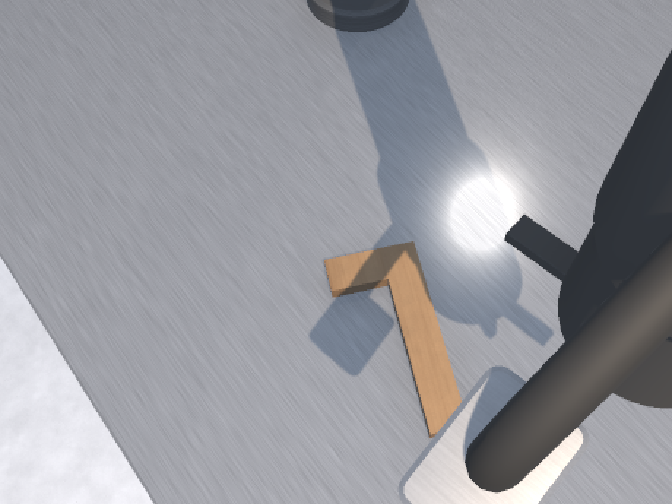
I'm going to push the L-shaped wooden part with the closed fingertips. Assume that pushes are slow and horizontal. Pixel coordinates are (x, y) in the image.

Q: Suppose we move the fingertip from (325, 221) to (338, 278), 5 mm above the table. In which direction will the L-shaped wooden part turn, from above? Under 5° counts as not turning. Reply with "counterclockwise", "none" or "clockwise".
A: counterclockwise
